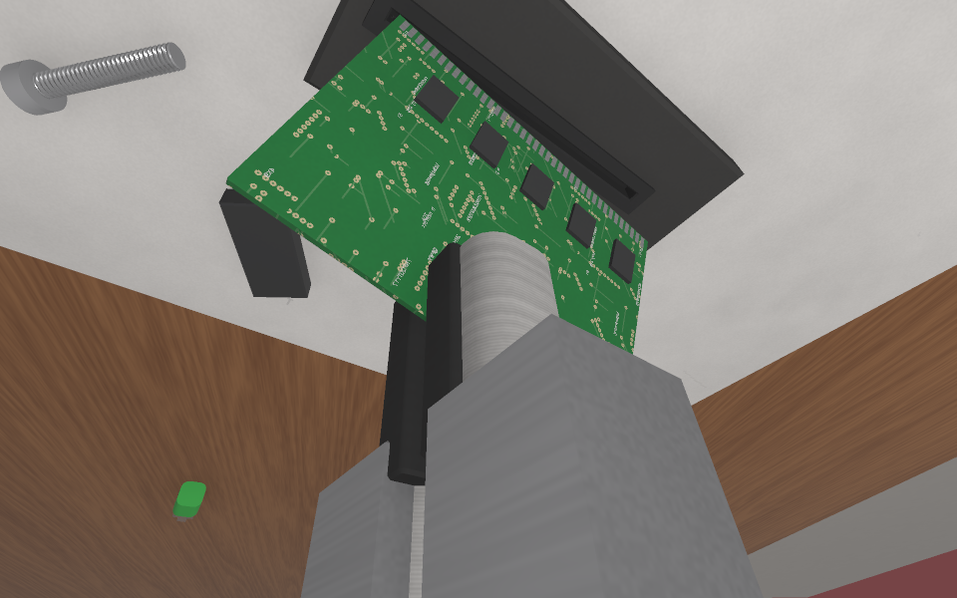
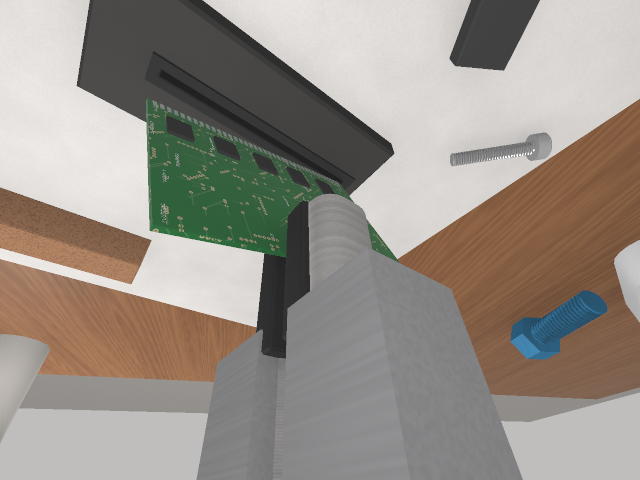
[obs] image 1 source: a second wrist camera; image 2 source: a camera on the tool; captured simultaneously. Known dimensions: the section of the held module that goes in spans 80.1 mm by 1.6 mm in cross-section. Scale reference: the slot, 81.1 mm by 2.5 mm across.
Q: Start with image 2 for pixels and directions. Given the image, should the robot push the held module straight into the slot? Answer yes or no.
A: No. Swing the held module's back end 19° to the left and 10° away from the viewer, pivoting on its leading end. Then guide it straight in.
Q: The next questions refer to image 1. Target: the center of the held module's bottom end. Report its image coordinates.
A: (535, 142)
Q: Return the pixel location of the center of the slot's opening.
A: (530, 120)
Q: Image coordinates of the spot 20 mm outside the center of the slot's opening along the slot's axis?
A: (542, 162)
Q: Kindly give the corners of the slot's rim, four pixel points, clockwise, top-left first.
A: (396, 13), (634, 192), (628, 198), (390, 23)
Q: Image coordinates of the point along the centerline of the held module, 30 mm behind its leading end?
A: (501, 222)
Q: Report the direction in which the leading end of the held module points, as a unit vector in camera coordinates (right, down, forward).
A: [0.30, -0.74, 0.60]
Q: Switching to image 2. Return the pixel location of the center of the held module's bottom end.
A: (262, 150)
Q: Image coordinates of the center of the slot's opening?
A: (265, 136)
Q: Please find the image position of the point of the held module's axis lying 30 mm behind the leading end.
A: (286, 195)
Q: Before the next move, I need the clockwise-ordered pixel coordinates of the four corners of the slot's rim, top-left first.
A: (164, 72), (342, 180), (338, 184), (162, 78)
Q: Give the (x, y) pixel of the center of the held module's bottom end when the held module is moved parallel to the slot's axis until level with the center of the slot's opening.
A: (265, 136)
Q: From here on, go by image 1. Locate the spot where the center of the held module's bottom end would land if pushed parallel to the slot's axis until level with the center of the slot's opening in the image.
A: (529, 121)
